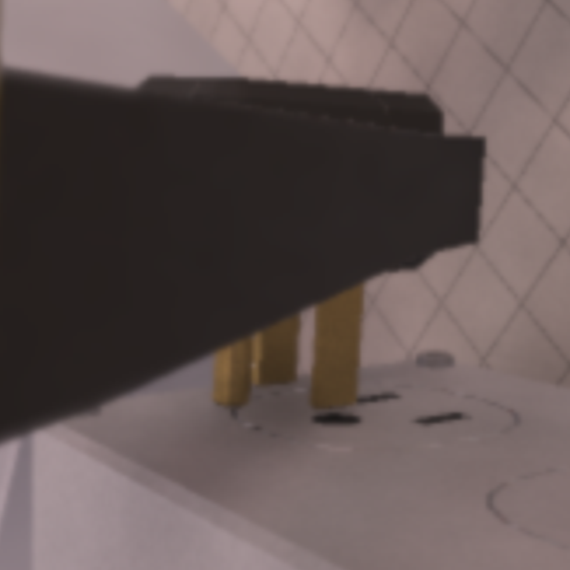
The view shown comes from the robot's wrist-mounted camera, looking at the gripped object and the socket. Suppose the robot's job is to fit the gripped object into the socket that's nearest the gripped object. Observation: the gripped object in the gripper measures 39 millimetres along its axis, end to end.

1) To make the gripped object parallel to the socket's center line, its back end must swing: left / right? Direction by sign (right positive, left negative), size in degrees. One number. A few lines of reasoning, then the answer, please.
Tip at (270, 399)
30 mm back along its center line: (284, 161)
If it were straight, that would be at (273, 160)
The difference has a component of 11.8 px right
At about 8.02 px/mm, that's 11.8 / 8.02 = 1.5 mm
Its back end leans asin(1.5 / 30) = 3° that way, so its tip points left
Answer: -3
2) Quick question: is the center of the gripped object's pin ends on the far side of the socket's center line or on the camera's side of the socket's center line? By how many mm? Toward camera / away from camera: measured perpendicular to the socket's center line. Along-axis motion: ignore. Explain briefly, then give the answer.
Tip at (270, 399), socket at (374, 413)
Gap along the axis ≈ 0.7 mm
Pushed straight in, it lands at (270, 404)
Its miss has a component of 6.8 px away from the camera
Scale that way ≈ 1.86 px/mm
Offset = 6.8 / 1.86 = 3.7 mm
Answer: far side, 3.7 mm
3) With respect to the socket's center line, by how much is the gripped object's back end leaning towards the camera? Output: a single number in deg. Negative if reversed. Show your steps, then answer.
If it were straight, the gripped object would be seen about 77° from end-on
It's seen about 76° from end-on
Its back end leans 77 - 76 = 1° towards the camera, so its tip points away from the camera
Answer: 1
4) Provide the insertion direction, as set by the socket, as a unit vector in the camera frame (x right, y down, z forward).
[-0.01, 1.00, 0.04]
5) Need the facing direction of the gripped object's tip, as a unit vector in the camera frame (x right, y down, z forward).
[-0.06, 1.00, 0.06]
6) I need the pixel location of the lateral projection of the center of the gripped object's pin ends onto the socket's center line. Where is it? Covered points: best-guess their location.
(374, 407)
